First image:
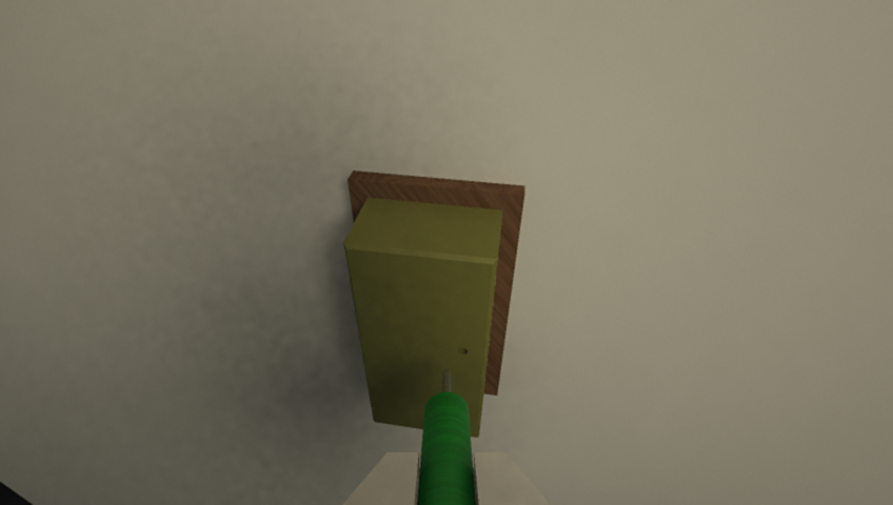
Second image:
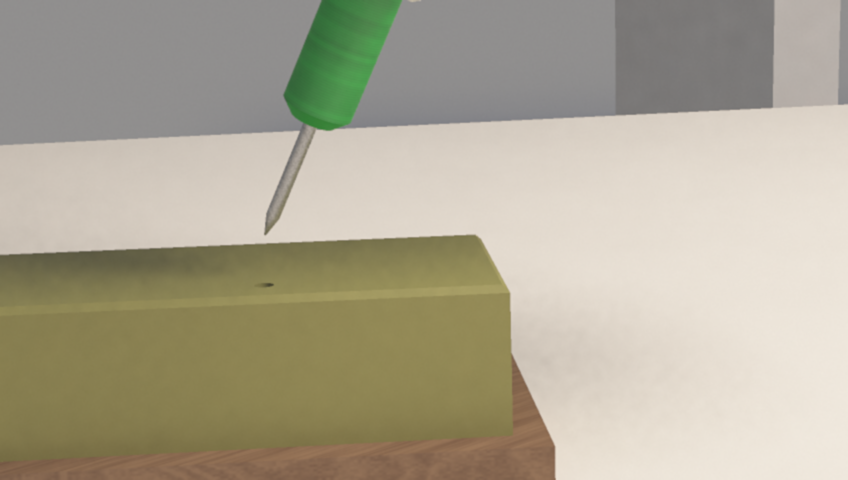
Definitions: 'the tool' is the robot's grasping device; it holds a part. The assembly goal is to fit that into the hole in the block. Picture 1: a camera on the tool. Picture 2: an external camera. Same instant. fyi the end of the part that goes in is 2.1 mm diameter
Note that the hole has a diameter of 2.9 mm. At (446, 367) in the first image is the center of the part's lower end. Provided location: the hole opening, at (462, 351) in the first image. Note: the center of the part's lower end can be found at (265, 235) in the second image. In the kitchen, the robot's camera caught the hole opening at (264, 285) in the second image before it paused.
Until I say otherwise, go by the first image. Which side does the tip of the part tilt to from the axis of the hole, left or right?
left
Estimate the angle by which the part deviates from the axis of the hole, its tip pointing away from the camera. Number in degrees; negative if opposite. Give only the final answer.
25
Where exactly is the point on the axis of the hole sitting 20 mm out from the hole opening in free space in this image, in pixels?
(452, 412)
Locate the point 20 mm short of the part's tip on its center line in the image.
(446, 409)
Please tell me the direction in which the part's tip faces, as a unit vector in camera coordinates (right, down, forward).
[0.00, -0.26, 0.97]
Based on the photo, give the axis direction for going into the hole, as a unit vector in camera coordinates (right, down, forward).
[0.16, -0.62, 0.77]
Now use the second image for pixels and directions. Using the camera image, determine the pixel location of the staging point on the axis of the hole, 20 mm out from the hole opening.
(257, 149)
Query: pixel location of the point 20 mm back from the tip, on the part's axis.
(315, 113)
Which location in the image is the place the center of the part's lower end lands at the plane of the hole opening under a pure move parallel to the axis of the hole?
(267, 279)
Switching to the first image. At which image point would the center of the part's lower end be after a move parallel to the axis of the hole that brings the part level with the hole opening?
(450, 348)
